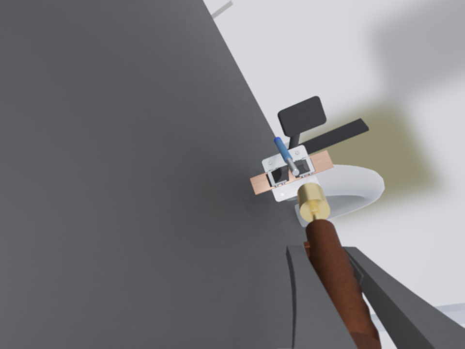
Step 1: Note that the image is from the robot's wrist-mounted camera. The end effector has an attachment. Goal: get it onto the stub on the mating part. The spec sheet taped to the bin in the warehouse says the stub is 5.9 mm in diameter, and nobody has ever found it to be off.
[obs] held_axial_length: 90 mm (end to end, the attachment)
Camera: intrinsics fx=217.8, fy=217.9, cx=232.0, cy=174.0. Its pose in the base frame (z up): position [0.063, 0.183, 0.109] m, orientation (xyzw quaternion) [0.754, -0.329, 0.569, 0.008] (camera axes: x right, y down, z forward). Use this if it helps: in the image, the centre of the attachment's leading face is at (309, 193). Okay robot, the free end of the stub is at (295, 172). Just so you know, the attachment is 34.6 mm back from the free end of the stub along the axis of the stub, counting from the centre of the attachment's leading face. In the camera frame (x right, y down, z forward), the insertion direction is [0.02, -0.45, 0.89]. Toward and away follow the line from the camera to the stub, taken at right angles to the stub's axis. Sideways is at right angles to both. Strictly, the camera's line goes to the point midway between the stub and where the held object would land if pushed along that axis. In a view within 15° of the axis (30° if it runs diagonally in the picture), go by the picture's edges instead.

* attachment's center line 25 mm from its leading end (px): (316, 215)
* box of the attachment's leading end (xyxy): [297, 182, 323, 203]
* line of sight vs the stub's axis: 30°
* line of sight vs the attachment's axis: 31°
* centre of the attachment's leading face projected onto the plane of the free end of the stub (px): (296, 170)

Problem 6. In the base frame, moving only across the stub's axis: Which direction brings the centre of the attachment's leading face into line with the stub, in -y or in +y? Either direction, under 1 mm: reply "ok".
-y

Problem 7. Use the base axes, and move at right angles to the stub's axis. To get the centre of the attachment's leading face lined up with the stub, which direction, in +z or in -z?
-z

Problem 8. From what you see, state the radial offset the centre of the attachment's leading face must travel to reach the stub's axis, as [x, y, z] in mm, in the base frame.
[-0.2, -1.7, -1.7]

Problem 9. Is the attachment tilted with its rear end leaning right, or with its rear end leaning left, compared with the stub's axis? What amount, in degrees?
7° left

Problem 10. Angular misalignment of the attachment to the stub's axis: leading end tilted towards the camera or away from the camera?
away

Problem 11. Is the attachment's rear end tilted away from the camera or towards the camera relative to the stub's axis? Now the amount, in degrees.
6° towards

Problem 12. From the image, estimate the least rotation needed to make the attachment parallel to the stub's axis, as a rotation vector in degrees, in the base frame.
[1, 8, 5]

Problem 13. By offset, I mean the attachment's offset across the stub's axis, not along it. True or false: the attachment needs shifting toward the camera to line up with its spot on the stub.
False
